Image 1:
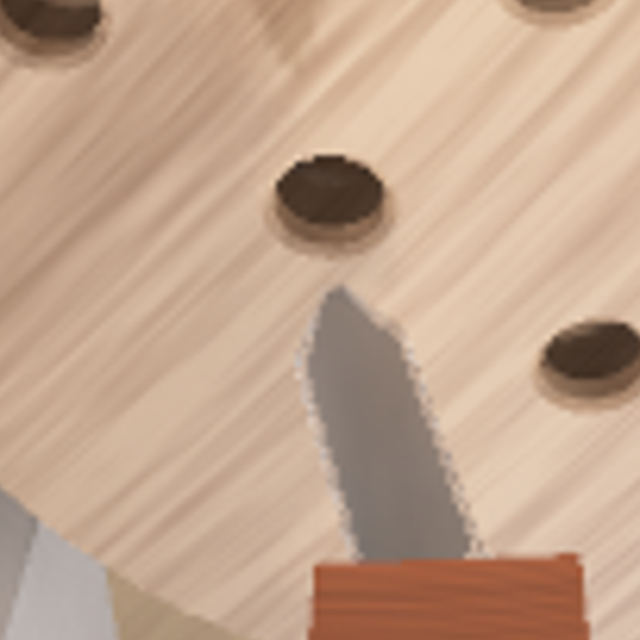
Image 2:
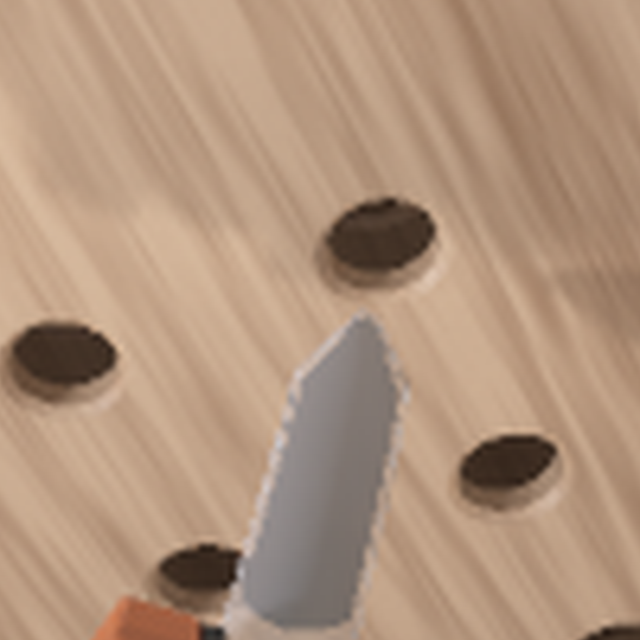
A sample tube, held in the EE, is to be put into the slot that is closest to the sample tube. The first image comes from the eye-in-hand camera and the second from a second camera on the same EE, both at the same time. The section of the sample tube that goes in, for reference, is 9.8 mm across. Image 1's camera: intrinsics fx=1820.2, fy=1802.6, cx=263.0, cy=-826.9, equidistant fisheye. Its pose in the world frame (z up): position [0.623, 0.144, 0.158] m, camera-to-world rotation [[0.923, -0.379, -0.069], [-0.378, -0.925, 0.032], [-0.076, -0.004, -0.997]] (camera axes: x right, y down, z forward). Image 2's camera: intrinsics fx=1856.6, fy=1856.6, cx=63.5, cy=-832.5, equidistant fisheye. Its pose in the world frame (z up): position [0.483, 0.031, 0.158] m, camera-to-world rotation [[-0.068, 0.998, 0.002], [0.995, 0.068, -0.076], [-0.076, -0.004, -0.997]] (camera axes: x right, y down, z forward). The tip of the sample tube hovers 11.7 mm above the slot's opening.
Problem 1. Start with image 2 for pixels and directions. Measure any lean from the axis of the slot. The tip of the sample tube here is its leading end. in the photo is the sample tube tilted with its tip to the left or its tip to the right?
right
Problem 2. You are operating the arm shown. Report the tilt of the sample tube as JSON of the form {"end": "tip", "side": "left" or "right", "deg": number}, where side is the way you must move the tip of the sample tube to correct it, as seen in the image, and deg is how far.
{"end": "tip", "side": "left", "deg": 13}
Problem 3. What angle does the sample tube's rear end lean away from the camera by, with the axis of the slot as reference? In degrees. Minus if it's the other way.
7
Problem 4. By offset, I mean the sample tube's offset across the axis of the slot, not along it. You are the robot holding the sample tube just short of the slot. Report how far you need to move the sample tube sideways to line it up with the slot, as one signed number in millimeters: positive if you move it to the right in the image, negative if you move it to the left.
+2 mm
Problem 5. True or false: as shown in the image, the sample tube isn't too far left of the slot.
False
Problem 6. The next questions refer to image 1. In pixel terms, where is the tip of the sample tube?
(333, 292)
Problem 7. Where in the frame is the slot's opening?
(329, 206)
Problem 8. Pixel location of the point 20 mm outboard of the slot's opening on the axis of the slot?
(318, 324)
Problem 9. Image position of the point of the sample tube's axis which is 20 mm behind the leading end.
(380, 442)
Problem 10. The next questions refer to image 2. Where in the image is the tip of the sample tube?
(367, 320)
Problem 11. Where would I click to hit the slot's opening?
(384, 252)
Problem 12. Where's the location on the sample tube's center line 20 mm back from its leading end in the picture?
(328, 482)
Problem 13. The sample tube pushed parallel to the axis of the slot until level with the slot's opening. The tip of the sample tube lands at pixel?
(358, 251)
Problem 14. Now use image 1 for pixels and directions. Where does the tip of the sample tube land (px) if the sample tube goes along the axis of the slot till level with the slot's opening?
(338, 225)
